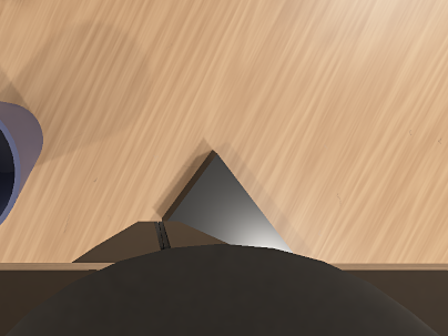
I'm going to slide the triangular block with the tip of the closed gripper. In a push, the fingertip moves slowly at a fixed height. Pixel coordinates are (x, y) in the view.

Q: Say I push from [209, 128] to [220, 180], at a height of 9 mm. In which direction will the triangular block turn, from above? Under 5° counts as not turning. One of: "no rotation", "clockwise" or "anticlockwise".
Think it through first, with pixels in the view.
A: In the view, it goes mostly down.
The center of mass is at [228, 215].
The push's line passes through the center of mass.
Pushing down, through the center of mass, slides it with almost no turn.
Answer: no rotation
